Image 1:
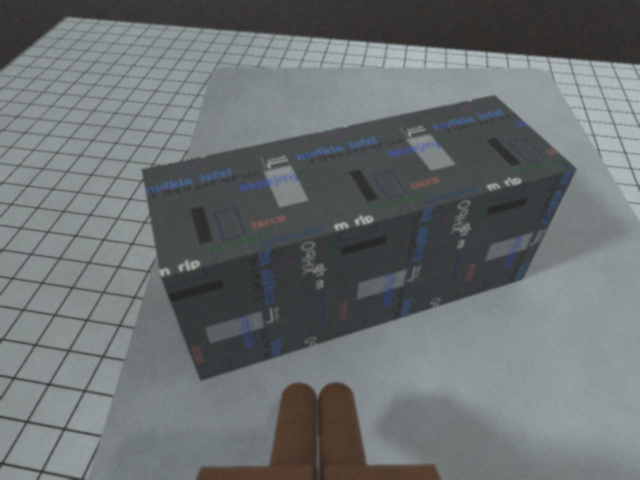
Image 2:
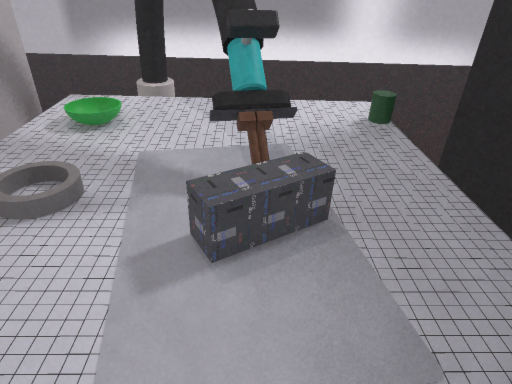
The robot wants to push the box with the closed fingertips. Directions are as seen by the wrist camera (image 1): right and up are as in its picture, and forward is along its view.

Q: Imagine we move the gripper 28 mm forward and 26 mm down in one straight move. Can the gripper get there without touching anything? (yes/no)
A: no

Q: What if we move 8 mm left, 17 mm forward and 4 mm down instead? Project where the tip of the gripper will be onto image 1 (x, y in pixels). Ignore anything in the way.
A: (294, 403)

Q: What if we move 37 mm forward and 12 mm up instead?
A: (318, 344)

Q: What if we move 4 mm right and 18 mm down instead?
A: (329, 469)

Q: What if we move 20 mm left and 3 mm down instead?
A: (253, 418)

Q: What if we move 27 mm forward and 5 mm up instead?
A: (318, 369)
